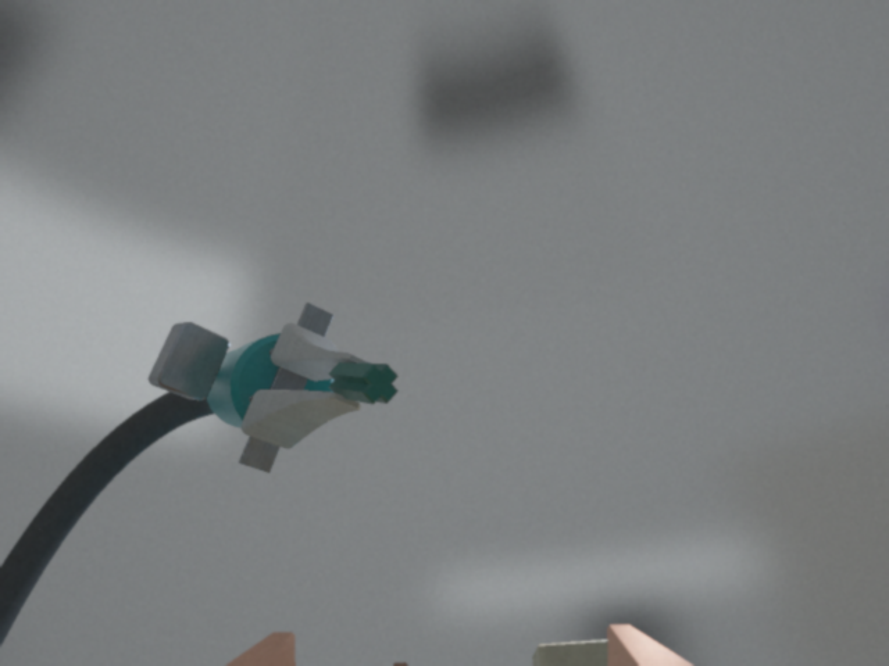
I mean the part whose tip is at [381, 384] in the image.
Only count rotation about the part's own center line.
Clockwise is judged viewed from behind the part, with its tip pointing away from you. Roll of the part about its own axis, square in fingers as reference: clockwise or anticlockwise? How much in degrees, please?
anticlockwise, 22°

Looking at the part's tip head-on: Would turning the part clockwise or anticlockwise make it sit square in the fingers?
anticlockwise
